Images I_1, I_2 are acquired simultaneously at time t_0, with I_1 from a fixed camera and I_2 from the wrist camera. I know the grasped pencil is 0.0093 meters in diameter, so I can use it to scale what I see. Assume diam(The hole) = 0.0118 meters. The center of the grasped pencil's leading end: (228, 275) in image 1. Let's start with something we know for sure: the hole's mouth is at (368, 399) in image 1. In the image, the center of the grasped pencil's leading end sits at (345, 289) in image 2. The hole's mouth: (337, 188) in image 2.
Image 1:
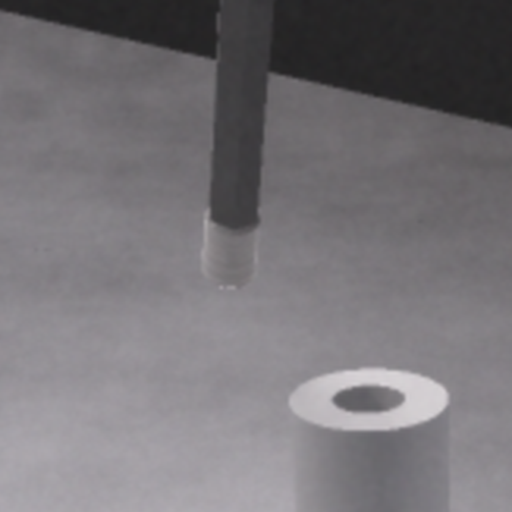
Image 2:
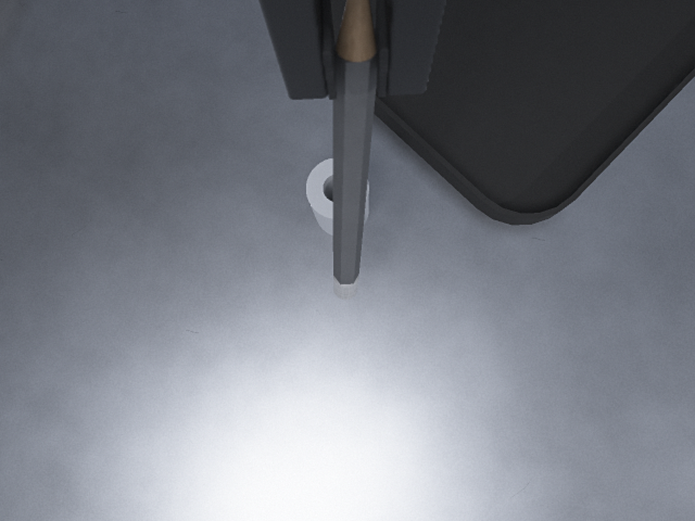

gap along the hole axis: 9.3 mm
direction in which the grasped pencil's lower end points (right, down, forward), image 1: [-0.11, 0.66, 0.74]
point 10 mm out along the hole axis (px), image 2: (336, 181)
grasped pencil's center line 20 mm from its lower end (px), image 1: (235, 178)

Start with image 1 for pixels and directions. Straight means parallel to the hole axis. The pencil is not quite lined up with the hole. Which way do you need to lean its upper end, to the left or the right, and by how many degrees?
To the left, 6°

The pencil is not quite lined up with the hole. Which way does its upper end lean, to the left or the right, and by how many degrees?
To the right, 6°
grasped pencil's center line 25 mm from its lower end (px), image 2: (346, 258)

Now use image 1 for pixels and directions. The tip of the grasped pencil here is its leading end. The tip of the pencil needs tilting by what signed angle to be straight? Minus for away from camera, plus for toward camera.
+19°
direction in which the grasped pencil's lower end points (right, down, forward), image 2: [-0.02, 0.47, 0.88]
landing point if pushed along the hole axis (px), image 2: (346, 291)

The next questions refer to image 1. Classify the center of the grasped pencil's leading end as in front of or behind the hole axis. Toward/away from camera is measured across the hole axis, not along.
behind

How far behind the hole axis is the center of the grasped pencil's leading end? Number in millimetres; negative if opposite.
35.5
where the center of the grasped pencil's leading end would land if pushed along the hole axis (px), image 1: (231, 325)
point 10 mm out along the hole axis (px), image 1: (367, 339)
